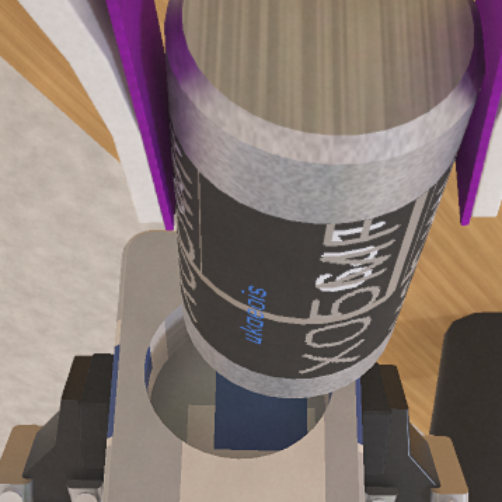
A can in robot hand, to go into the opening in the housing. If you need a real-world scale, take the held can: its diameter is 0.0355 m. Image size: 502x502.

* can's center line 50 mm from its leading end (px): (318, 93)
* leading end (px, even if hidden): (288, 307)
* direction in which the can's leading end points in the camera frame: [-0.06, 0.39, 0.92]
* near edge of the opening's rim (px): (230, 458)
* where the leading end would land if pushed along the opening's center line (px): (279, 373)
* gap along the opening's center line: 25.4 mm
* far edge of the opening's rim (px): (248, 288)
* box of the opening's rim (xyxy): [144, 288, 334, 458]
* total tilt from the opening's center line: 0.0°
